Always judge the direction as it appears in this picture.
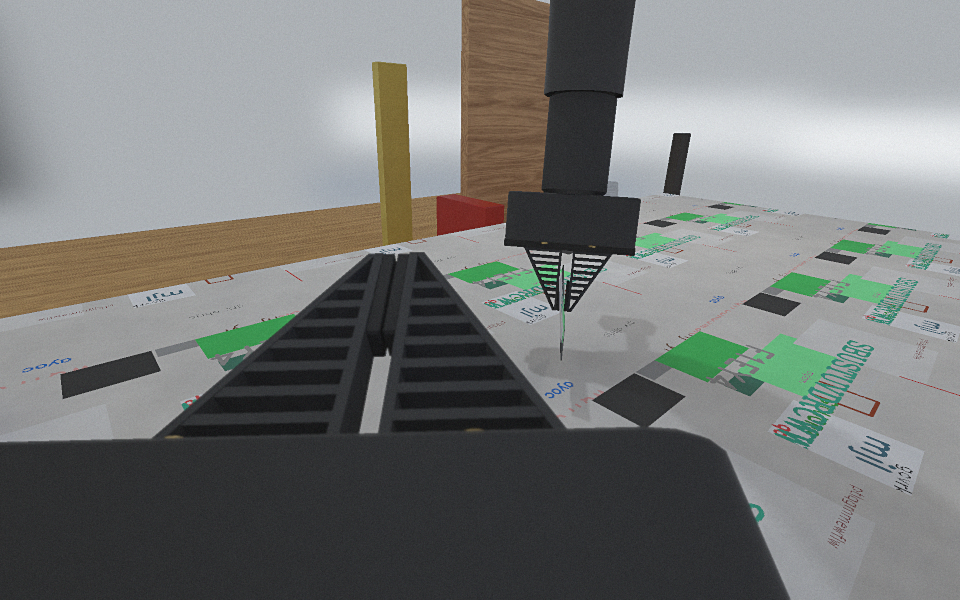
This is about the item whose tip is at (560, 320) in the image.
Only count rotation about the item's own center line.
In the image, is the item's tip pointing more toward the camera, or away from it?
Toward
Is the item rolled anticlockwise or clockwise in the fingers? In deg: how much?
Anticlockwise, 6°
